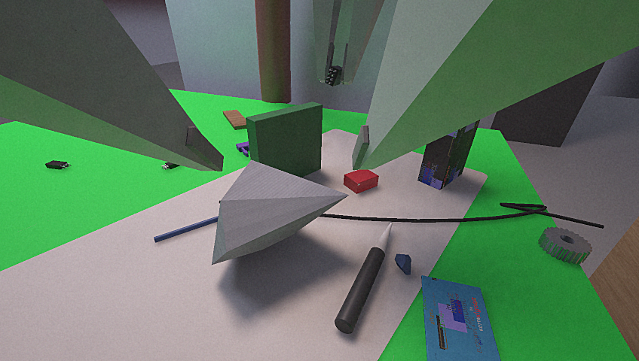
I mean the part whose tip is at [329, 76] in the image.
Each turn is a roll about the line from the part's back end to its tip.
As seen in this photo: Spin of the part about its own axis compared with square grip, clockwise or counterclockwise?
Clockwise
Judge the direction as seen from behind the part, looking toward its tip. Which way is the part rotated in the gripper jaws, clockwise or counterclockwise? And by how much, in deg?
Counterclockwise, 19°
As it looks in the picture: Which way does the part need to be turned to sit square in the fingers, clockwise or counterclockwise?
Counterclockwise
